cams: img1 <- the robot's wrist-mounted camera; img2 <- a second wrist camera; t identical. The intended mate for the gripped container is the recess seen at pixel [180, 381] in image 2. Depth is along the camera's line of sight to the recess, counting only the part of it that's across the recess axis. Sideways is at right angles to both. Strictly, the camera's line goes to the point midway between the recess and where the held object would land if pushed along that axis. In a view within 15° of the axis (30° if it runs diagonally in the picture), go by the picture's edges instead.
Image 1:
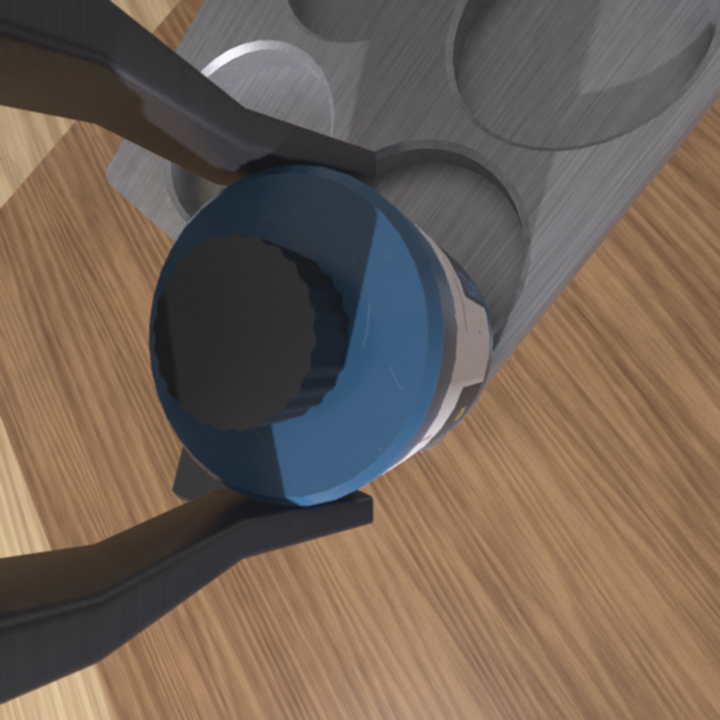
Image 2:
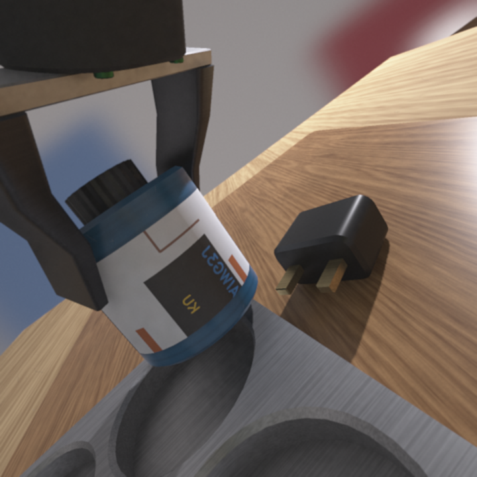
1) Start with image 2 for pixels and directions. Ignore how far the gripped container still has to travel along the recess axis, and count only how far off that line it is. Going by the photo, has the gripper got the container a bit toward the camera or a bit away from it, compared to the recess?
A bit away from the camera, 12 mm.
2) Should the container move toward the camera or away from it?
toward
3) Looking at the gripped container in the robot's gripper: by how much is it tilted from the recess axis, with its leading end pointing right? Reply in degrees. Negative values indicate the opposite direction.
-4.5
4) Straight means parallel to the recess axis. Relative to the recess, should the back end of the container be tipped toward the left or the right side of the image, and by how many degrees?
Toward the left side, 4.5 degrees
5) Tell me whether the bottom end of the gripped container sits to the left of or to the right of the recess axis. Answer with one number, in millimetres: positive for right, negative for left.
+26
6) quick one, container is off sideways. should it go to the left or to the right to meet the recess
to the left
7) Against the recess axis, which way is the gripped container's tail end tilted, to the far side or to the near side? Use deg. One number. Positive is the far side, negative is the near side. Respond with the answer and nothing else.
+2.0
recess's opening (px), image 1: (405, 255)
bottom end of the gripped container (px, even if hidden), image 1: (386, 344)
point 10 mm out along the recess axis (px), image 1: (395, 246)
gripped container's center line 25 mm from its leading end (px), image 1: (352, 341)
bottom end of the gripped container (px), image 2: (203, 315)
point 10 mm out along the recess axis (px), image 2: (164, 365)
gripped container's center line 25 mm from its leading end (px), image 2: (171, 273)
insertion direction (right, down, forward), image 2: [0.58, 0.75, 0.31]
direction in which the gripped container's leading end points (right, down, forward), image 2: [0.54, 0.80, 0.26]
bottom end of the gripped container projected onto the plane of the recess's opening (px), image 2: (213, 326)
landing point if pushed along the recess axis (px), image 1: (394, 346)
